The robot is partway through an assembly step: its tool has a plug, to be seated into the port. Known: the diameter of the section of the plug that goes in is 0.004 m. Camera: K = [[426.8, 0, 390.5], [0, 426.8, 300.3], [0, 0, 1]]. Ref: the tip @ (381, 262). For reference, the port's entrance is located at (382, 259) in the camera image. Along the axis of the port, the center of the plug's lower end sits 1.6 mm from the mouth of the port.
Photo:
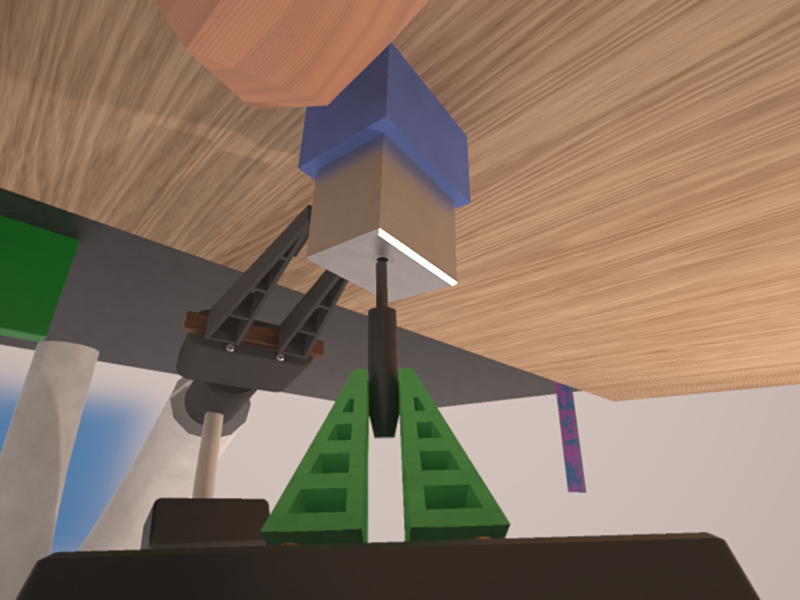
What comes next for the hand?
Swing the plug's rear end 3° left, pivoting on its tip. Shift the plug 0.9 mm to the far side. Then push it straight in.
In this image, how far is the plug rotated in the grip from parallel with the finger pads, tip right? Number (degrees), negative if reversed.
0
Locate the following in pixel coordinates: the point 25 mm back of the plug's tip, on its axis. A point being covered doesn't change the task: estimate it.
(382, 332)
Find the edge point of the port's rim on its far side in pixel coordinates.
(382, 262)
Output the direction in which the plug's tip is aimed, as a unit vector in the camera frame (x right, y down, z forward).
[-0.03, -0.93, 0.37]
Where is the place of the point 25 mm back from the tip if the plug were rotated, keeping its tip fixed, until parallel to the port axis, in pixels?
(378, 331)
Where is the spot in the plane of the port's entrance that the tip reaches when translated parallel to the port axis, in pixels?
(381, 258)
